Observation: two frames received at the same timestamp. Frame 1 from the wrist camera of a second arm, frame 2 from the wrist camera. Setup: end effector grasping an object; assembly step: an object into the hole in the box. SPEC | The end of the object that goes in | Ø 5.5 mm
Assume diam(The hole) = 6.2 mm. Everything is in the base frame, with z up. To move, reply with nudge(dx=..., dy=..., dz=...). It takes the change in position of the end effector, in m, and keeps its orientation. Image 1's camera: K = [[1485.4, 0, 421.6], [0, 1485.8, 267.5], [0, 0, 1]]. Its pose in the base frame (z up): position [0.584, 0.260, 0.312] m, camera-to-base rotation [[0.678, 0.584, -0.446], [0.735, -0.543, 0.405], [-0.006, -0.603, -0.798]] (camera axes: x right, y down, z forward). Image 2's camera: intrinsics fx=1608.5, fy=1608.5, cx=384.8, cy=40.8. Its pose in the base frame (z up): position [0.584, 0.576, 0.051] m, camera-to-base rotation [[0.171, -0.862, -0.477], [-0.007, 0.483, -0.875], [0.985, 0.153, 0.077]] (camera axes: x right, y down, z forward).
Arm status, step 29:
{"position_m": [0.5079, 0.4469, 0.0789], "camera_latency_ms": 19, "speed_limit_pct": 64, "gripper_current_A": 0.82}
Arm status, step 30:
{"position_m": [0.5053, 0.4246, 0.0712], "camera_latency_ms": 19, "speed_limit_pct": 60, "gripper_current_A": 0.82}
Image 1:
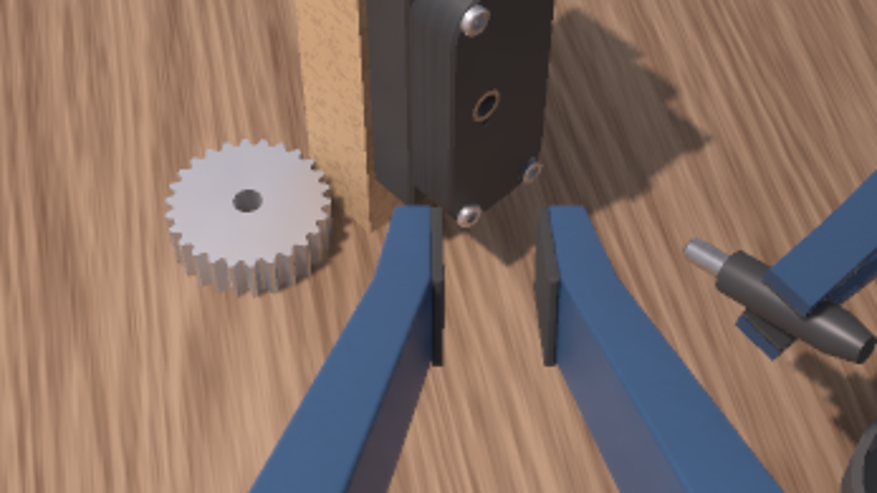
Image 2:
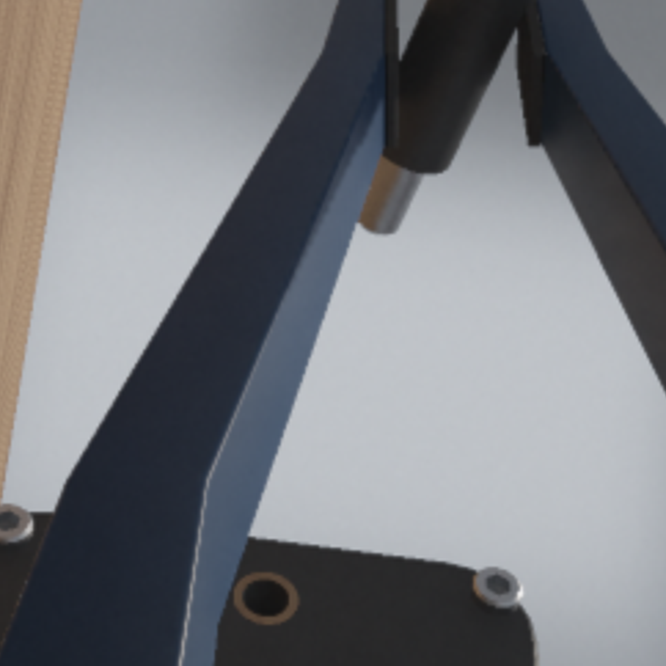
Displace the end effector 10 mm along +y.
nudge(dx=0.0000, dy=0.0100, dz=0.0000)
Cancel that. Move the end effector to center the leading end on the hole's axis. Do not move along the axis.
nudge(dx=0.0000, dy=-0.0003, dz=-0.0038)
